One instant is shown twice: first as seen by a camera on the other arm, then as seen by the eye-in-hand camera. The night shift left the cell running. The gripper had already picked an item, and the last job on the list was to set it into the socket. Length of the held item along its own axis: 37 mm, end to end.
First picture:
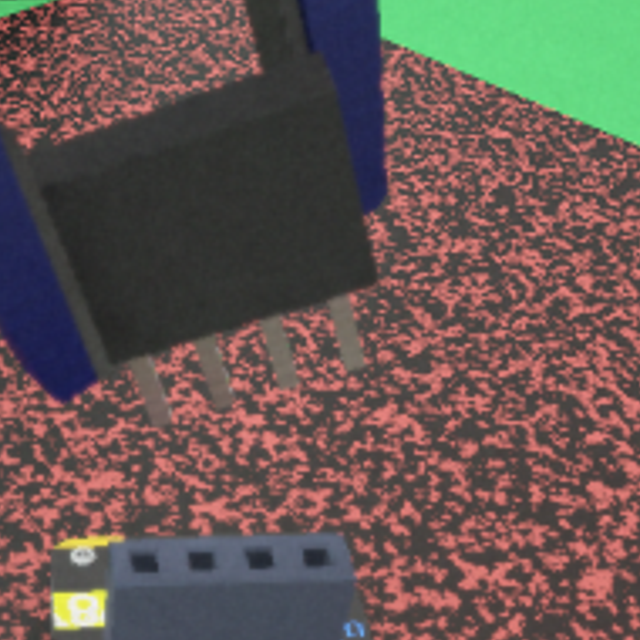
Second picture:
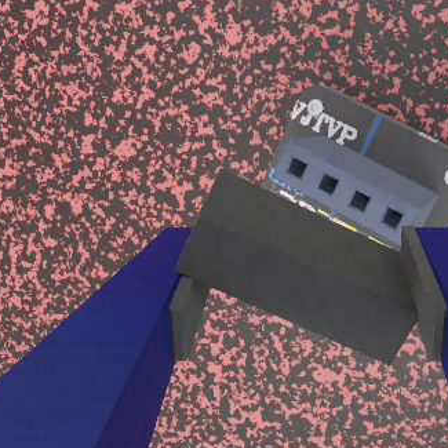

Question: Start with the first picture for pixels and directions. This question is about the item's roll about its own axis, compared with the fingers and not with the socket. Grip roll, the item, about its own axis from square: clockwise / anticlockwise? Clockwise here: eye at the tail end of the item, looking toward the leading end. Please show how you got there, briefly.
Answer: Across its leading end, its midline runs from (153, 421) to (364, 360)
Square in the fingers, that would run from (167, 448) to (344, 335)
So it's rolled about 26° clockwise
So: Clockwise
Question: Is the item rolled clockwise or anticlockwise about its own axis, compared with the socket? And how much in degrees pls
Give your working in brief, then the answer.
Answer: Across its leading end, its midline runs from (153, 421) to (364, 360)
Matched to the socket, that would run from (153, 424) to (363, 357)
So it's rolled about 3° clockwise
So: Clockwise, 3°
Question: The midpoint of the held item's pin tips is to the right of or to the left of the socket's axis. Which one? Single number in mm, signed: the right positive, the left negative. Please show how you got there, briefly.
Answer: Leading end at (256, 391), socket at (231, 557)
Gap along the axis ≈ 28.4 mm
Pushed straight in, it lands at (231, 558)
Its miss has a component of 0.3 px to the left
Scale that way ≈ 7.33 px/mm
Offset = 0.3 / 7.33 = 0.0 mm
So: 0.0
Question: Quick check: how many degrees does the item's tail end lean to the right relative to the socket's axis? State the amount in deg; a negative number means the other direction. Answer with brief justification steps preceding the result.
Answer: Leading end at (256, 391)
30 mm back along its center line: (189, 179)
If it were straight, that would be at (291, 163)
The difference has a component of 98.5 px to the left
At about 9.42 px/mm, that's 98.5 / 9.42 = 10.5 mm
Its tail end leans asin(10.5 / 30) = 20° that way, so its leading end points to the right
So: -20
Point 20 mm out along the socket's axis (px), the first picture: (248, 445)
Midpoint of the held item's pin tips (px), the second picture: (301, 210)
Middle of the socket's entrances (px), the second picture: (343, 192)
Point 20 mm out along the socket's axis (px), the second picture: (315, 204)
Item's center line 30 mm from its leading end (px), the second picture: (299, 274)
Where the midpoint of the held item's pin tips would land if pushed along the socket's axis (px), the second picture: (343, 192)
